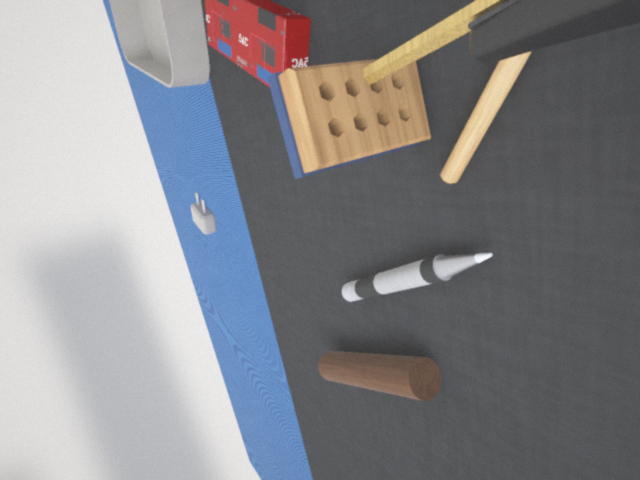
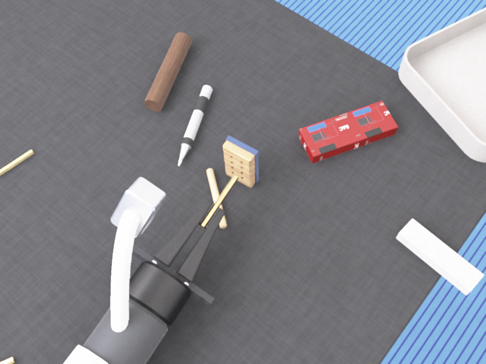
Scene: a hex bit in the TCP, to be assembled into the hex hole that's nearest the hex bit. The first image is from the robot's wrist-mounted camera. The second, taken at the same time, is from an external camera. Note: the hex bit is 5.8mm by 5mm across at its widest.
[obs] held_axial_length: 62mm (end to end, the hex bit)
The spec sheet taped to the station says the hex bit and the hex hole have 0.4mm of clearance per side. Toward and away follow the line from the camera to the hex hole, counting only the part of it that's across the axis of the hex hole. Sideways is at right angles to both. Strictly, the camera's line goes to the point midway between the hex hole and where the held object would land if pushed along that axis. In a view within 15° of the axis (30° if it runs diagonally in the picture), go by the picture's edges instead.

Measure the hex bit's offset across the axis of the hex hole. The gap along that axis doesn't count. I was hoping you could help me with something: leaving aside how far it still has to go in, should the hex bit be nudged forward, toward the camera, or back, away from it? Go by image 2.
back

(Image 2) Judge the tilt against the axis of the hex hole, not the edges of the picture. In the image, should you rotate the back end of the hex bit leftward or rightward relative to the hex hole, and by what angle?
Leftward, 2°

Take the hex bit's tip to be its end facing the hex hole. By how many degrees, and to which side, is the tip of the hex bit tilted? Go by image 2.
2° to the left

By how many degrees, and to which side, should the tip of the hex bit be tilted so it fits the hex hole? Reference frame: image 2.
2° to the right

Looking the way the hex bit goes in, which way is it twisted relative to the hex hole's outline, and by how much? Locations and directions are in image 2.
Clockwise, 18°

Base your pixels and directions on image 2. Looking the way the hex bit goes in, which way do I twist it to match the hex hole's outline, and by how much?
Counterclockwise, 18°

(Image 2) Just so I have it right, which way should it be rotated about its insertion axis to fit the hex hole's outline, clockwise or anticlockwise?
Anticlockwise
